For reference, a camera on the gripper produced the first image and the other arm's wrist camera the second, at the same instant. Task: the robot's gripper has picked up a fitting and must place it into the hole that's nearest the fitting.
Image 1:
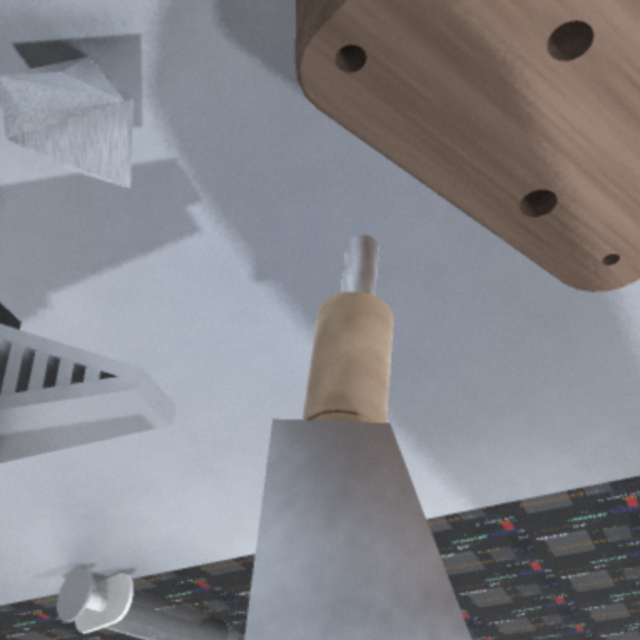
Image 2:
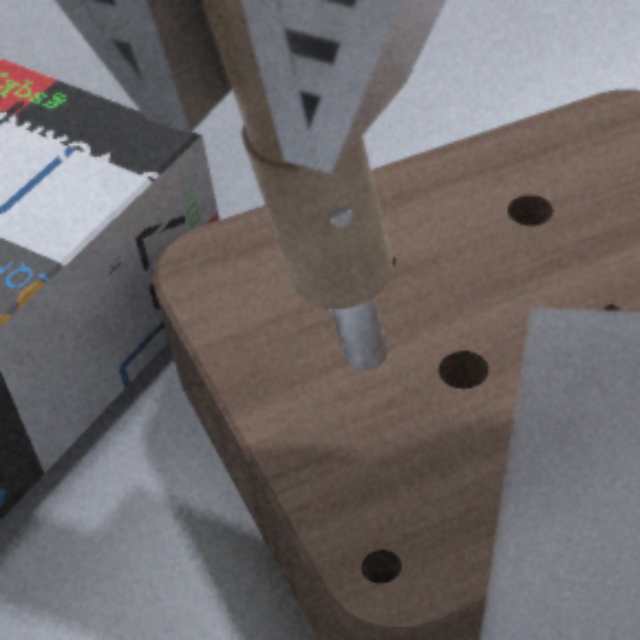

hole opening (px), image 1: (350, 58)
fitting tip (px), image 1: (362, 246)
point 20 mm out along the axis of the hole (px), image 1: (355, 144)
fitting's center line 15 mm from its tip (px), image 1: (353, 329)
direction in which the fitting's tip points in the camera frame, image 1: [0.12, -0.80, 0.58]
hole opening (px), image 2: (381, 566)
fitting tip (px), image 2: (367, 353)
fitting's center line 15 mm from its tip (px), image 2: (338, 255)
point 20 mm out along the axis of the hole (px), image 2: (370, 468)
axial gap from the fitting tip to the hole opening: 3.9 cm
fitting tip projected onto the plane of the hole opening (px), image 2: (390, 566)
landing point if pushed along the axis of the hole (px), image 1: (352, 64)
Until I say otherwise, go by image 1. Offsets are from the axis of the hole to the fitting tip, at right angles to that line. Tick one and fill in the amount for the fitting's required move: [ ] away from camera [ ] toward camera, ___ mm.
Toward camera, 1 mm
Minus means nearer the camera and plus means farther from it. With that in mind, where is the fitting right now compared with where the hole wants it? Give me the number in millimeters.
+1 mm
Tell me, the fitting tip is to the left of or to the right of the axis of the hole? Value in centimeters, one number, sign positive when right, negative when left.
0.0
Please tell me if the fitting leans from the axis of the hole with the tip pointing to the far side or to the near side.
far side
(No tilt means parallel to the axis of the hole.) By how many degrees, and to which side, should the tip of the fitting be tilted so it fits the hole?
6° to the left
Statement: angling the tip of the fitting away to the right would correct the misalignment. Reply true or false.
false
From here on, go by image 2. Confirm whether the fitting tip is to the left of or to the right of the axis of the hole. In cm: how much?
right, 0.1 cm
